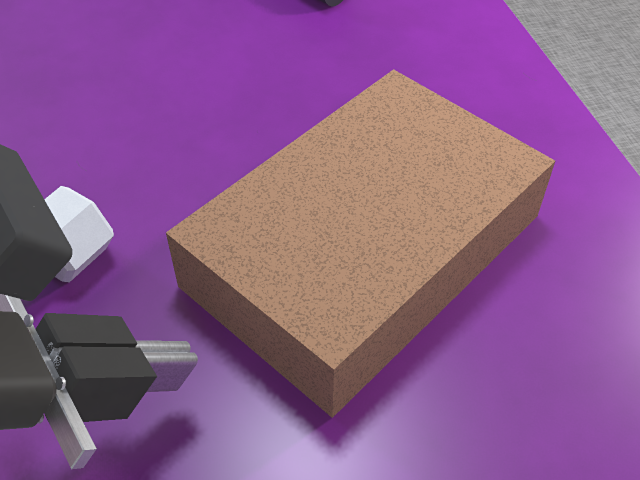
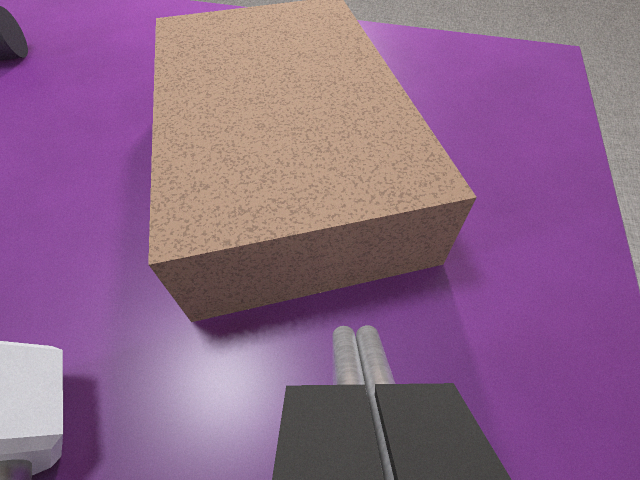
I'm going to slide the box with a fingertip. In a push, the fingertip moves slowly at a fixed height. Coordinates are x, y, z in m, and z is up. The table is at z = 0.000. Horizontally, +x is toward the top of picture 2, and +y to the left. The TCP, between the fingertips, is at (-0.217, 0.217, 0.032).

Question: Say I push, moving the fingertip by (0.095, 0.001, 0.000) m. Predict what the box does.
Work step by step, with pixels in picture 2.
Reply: The push goes from (354, 356) to (342, 153).
In picture 2, it goes mostly up.
The center of mass is at (281, 125). Projected to the push's height, it's at (279, 111).
The push's line passes right of the center of mass.
Pushing up, right of the center of mass, turns it counterclockwise.
Answer: It slides, and turns counterclockwise by about 10° (seen from above).

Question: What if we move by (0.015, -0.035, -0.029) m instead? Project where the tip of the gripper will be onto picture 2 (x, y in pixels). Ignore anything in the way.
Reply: (434, 343)
